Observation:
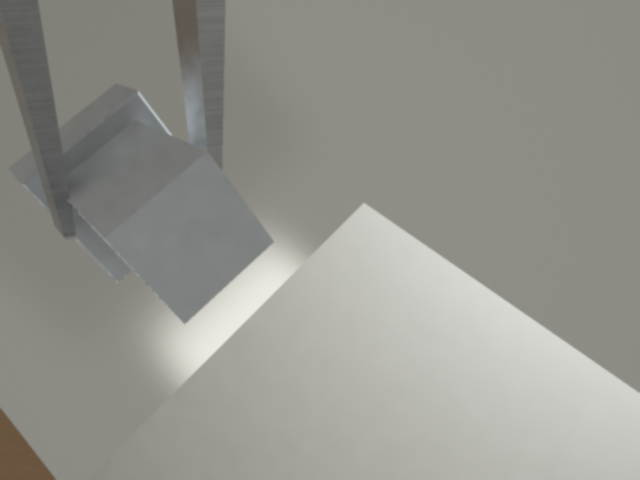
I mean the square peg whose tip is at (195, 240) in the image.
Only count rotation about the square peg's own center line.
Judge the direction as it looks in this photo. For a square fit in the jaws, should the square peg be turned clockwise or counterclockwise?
clockwise

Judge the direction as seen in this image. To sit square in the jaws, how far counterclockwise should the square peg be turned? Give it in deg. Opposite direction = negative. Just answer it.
-31
